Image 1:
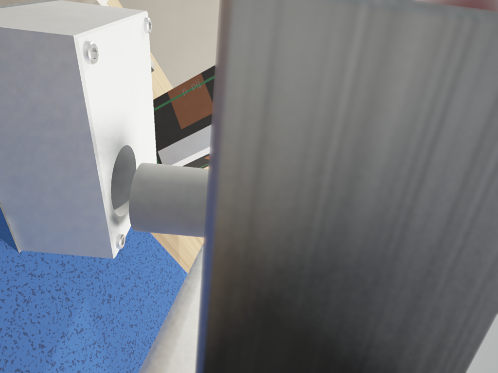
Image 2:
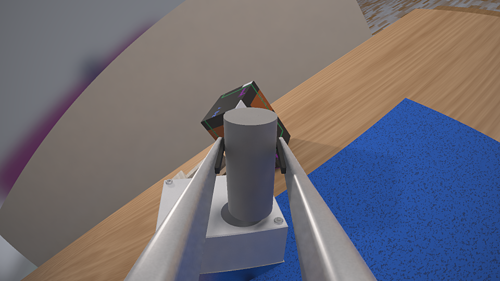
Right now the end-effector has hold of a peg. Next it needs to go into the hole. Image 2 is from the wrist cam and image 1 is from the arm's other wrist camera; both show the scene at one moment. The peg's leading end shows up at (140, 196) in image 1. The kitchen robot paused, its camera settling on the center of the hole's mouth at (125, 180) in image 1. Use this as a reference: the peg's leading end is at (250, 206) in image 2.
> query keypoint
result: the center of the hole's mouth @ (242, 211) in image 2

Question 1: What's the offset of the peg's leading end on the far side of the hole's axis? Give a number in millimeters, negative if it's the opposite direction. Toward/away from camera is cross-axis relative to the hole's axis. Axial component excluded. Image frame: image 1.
-1
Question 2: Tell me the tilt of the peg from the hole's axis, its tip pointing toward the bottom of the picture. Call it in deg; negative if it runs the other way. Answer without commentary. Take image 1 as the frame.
0
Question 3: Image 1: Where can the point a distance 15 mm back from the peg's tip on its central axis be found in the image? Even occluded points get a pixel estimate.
(174, 199)
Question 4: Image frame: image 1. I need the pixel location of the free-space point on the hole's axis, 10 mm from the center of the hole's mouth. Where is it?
(147, 183)
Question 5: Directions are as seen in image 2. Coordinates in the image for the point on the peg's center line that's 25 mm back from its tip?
(250, 177)
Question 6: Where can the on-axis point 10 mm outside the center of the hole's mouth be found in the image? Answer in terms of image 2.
(242, 201)
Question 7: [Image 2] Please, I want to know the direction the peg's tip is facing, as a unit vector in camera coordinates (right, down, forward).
[0.00, 0.92, 0.38]
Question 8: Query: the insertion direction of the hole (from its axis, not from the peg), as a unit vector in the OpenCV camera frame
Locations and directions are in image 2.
[0.00, 0.92, 0.38]
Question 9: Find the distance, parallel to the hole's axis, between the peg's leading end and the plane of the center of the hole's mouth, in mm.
8 mm
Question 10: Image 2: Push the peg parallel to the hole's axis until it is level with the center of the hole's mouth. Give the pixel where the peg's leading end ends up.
(250, 214)
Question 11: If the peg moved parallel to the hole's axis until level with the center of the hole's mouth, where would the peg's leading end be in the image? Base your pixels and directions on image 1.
(122, 194)
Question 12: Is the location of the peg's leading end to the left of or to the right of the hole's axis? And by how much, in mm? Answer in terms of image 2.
5 mm right
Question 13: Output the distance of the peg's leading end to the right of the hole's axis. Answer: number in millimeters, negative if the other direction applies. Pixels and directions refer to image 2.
5
